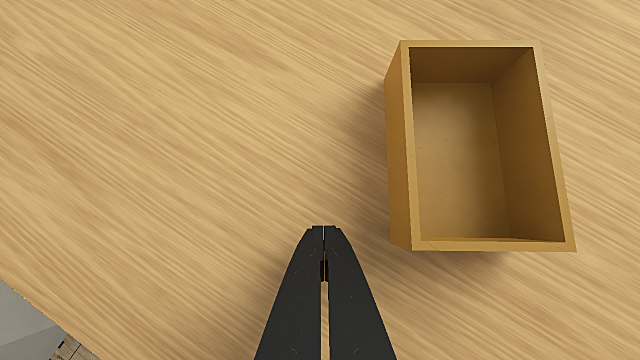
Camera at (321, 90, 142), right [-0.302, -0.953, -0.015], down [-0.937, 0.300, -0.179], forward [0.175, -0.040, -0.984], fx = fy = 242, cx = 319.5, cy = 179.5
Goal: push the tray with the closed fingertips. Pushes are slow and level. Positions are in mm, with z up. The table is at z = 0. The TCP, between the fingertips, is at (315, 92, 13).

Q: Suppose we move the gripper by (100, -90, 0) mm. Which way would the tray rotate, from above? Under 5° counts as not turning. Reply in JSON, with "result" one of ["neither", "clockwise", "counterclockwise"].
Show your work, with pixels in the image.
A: The push goes from (323, 236) to (415, 29).
In the image, it goes mostly up.
The center of mass is at (456, 150).
The push's line passes left of the center of mass.
Pushing up, left of the center of mass, turns it clockwise.
Answer: {"result": "clockwise"}
